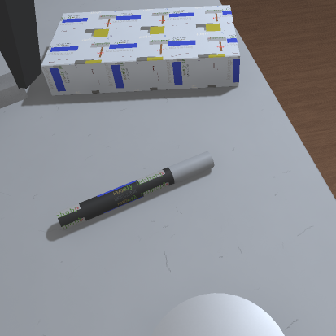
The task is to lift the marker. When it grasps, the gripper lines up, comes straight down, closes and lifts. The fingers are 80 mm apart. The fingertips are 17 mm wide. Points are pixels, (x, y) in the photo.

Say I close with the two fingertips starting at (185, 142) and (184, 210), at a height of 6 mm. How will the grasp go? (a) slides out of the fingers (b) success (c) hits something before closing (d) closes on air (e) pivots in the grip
b
